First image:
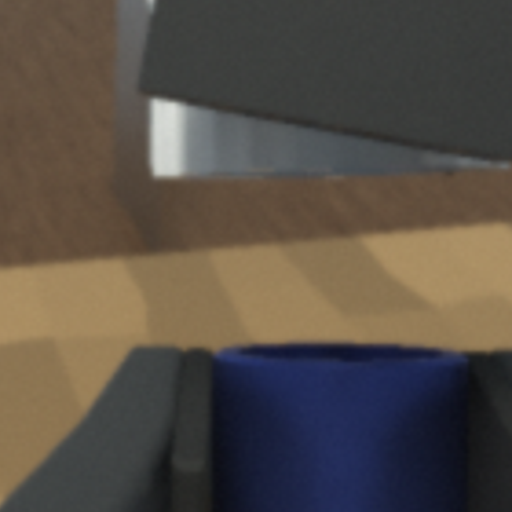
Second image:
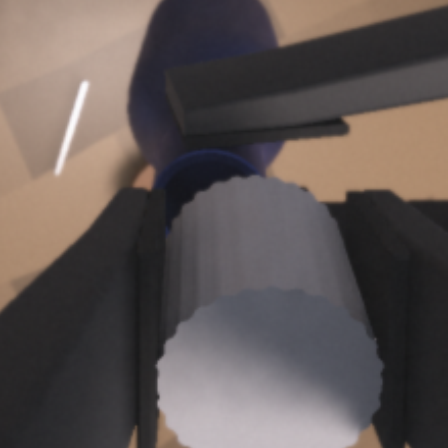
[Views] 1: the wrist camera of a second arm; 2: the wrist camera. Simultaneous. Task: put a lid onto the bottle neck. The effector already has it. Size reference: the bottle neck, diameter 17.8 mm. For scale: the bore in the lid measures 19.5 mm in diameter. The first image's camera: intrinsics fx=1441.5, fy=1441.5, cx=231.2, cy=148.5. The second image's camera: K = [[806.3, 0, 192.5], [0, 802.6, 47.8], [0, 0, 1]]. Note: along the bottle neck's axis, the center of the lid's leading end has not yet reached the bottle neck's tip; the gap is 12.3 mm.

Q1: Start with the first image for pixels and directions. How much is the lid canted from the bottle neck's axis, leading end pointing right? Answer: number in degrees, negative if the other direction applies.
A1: 2

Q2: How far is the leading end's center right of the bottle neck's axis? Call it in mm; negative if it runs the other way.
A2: -0.7

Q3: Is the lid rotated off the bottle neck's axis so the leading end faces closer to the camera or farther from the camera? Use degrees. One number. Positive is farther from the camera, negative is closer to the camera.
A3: 1

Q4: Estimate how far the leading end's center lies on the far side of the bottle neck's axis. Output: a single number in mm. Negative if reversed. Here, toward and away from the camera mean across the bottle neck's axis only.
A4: -5.8

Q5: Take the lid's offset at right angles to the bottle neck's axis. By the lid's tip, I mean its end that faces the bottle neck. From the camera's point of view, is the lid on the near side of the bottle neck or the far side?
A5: The near side.

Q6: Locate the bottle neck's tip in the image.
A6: (340, 351)

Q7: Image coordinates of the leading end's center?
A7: (330, 173)

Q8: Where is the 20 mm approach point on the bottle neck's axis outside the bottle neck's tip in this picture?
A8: (340, 67)

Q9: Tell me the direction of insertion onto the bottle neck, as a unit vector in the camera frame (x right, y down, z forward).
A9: [-0.01, 1.00, -0.06]

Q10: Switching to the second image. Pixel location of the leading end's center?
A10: (253, 255)

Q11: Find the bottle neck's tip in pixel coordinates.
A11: (210, 206)

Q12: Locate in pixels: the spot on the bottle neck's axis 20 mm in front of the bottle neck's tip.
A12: (210, 280)

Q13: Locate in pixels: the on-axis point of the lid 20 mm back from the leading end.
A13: (265, 355)

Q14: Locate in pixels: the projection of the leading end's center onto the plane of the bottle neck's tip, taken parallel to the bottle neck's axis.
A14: (249, 212)

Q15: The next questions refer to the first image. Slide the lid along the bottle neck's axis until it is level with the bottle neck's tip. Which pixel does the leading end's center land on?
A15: (329, 358)

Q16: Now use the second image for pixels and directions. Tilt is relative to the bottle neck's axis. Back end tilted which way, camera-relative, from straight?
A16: Away from the camera.

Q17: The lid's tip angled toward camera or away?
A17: toward

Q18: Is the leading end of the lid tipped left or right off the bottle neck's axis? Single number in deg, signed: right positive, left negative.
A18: -1
